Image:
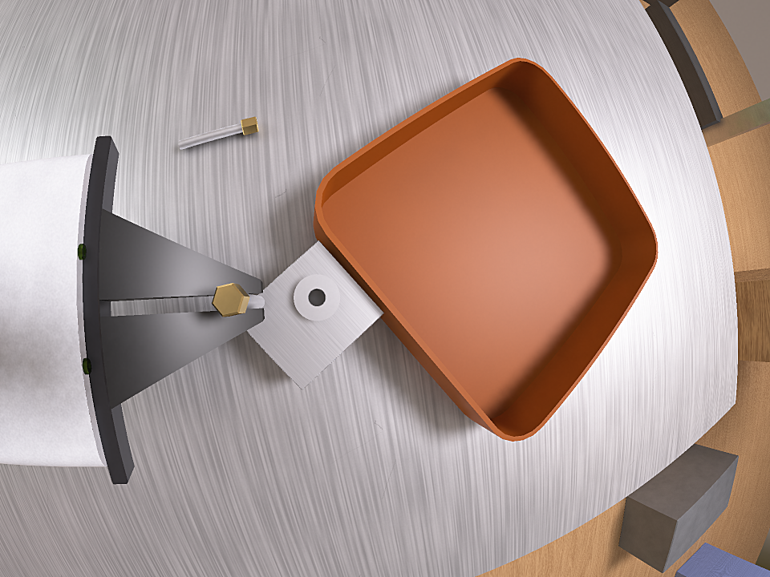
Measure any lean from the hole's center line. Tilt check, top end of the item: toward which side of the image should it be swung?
Right
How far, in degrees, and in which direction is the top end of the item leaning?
4° to the left
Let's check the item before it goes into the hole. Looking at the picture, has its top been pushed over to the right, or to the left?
Left
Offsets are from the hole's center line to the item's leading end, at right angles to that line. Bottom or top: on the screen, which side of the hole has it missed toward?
bottom
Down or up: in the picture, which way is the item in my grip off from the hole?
down
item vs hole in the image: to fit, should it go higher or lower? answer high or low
high
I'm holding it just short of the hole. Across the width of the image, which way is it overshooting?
To the left.
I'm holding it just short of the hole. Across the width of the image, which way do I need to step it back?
To the right.
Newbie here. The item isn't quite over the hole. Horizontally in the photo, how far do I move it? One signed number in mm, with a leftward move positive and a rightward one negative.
-22.8 mm
